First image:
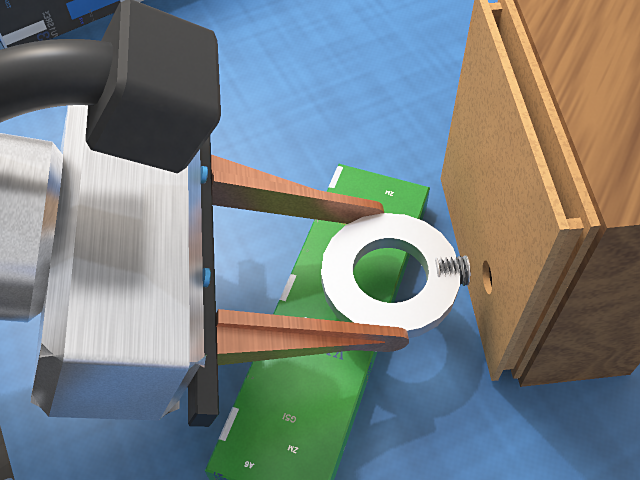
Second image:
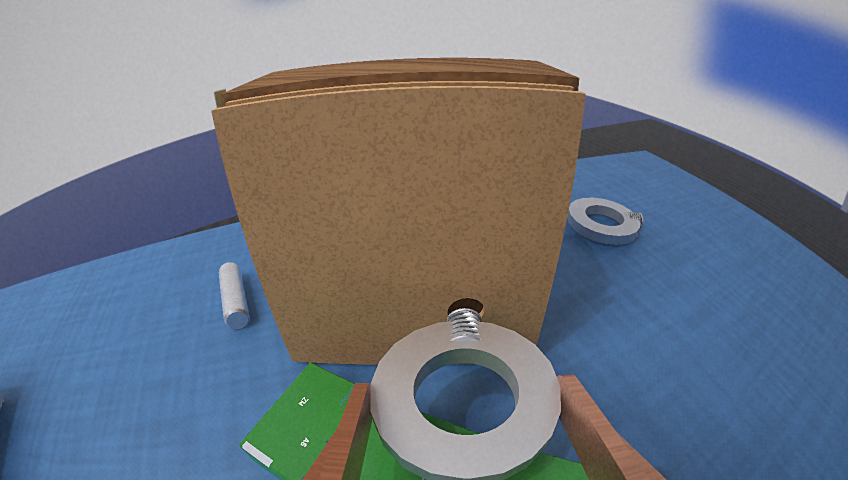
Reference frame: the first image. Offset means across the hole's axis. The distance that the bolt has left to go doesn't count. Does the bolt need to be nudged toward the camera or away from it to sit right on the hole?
Away from it

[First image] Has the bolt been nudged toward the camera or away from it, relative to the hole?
Toward it

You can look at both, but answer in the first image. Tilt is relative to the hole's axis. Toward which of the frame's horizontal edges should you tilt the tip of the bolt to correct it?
Toward the top edge

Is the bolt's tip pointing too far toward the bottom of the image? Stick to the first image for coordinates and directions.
Yes

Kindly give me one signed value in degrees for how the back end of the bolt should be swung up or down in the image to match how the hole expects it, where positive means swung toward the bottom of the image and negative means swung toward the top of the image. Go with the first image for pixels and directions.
+3°

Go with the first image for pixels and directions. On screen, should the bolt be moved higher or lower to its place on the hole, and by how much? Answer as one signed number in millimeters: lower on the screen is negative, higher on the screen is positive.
-3 mm

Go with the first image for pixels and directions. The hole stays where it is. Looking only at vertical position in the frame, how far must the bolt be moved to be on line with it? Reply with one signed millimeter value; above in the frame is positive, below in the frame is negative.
-3 mm
